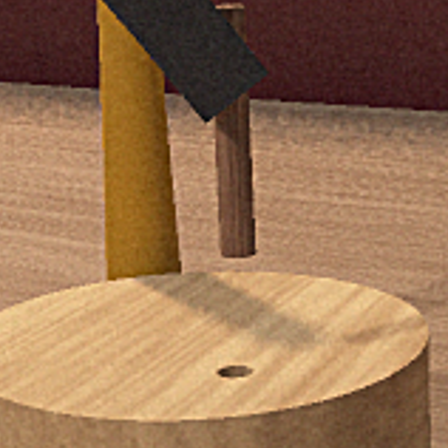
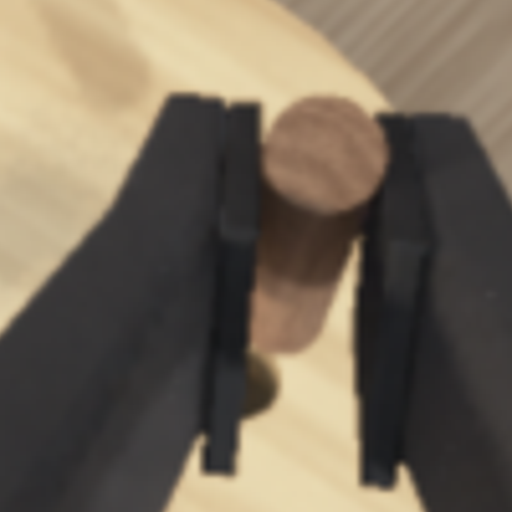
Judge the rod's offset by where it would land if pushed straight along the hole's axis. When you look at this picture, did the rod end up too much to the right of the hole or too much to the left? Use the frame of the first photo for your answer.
right
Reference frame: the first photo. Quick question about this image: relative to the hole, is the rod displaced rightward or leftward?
It's displaced rightward.
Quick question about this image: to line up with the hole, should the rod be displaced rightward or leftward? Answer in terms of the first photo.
It should be displaced leftward.
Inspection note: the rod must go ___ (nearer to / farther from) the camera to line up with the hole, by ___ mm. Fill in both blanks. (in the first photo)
Farther from, 2.2 mm
